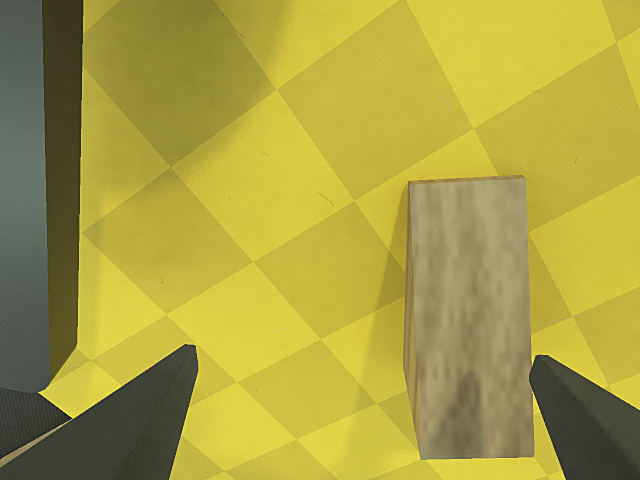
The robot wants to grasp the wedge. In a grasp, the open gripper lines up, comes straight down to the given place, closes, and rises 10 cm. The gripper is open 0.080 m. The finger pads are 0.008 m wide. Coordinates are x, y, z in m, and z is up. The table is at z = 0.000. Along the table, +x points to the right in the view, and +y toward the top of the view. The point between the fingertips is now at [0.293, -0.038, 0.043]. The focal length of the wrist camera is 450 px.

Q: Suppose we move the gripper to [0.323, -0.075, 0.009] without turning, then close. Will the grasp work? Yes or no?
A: Yes

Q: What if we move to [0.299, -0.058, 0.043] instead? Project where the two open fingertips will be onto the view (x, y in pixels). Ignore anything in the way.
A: [230, 411] and [537, 421]

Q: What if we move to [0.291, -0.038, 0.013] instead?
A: [216, 284] and [484, 292]

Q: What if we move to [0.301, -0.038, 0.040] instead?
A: [233, 347] and [560, 356]

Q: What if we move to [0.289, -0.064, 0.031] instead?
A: [205, 393] and [480, 401]
